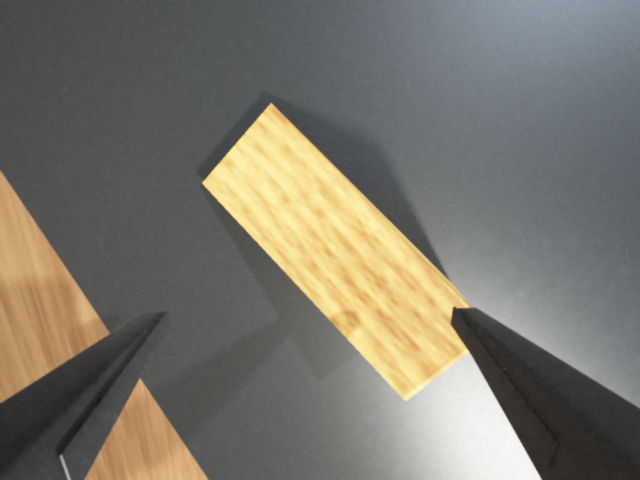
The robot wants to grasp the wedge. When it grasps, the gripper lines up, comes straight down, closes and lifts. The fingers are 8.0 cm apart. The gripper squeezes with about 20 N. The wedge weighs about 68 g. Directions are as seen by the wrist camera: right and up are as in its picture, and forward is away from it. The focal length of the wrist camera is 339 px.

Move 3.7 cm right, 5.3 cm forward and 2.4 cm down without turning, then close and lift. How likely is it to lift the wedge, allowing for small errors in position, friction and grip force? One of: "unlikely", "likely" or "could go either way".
unlikely
